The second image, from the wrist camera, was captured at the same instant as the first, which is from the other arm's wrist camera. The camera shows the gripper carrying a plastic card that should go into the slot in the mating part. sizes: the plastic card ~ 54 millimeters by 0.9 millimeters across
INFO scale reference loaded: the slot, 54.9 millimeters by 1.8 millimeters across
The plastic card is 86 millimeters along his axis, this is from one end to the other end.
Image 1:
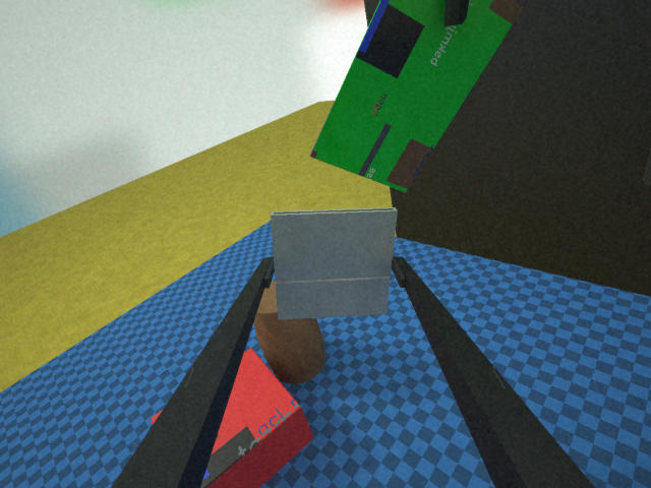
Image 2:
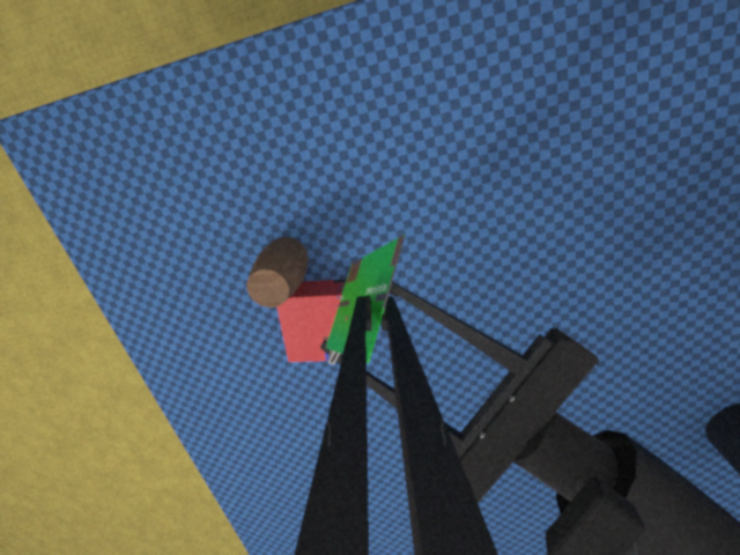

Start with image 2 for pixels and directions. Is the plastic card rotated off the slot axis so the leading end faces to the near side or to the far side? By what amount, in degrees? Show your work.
Leading end at (339, 305)
50 mm back along its center line: (362, 301)
If it were straight, that would be at (333, 335)
The difference has a component of 34.5 px to the near side
At about 1.95 px/mm, that's 34.5 / 1.95 = 17.7 mm
Its rear end leans asin(17.7 / 50) = 21° that way, so its leading end points to the far side
Answer: far side, 21°
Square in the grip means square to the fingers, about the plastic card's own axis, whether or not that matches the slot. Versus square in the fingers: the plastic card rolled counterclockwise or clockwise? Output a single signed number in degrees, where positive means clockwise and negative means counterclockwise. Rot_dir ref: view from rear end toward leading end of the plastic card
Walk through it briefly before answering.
Across its leading end, its midline runs from (326, 345) to (351, 265)
Square in the fingers, that would run from (339, 347) to (339, 263)
So it's rolled about 18° clockwise
Answer: 18
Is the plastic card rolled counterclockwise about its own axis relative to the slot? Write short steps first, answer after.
Across its leading end, its midline runs from (326, 345) to (351, 265)
Matched to the slot, that would run from (321, 343) to (356, 267)
So it's rolled about 7° counterclockwise
Answer: yes
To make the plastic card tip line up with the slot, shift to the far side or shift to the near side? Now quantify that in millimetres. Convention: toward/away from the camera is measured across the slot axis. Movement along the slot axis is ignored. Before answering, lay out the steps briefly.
Image 2: leading end at (339, 305), slot at (350, 327)
Image 1: leading end at (360, 175), slot at (334, 211)
Let g be the gap along the axis, d the offset away from image 2's camera, and s the offset to the right in image 2
s ≈ -8.6 mm
In image 2 it looks -13.2 mm out along the axis: 0.35 g + 0.93 d + 0.04 s = -13.2
In image 1 it looks 17.3 mm out along the axis: 0.93 g - 0.18 d - 0.34 s = 17.3
Solving: g = 11.9 mm, d = -18.3 mm
Answer: far side, 18.3 mm
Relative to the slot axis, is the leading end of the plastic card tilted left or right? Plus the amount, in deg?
left, 13°
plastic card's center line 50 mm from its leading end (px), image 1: (417, 70)
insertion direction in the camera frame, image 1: [0.01, 0.90, 0.44]
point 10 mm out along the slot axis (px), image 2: (349, 333)
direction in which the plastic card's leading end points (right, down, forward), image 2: [-0.27, 0.13, 0.96]
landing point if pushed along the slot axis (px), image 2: (340, 299)
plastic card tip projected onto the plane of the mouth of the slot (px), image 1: (358, 199)
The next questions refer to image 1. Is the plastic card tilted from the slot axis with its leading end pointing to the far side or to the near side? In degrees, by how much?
far side, 1°
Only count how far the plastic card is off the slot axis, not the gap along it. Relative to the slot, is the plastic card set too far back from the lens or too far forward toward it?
Too far back from the lens, 16.6 mm.
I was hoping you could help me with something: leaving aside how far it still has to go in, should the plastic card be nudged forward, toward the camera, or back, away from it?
forward
